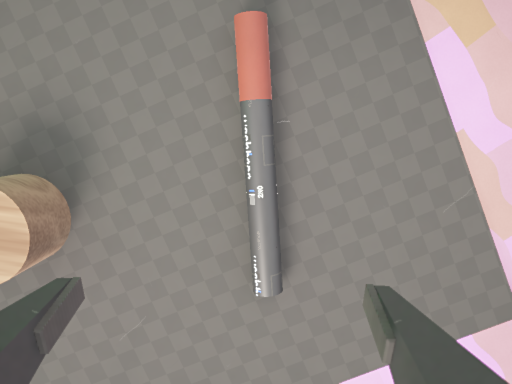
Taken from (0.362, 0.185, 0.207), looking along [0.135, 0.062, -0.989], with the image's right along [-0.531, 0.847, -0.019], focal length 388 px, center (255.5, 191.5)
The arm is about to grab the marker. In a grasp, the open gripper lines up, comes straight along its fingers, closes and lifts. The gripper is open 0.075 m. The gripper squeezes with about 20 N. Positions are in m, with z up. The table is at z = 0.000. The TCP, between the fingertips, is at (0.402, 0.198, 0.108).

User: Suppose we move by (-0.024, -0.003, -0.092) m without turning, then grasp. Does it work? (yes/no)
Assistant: no

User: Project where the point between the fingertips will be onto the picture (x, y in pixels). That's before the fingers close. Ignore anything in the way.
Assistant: (262, 173)
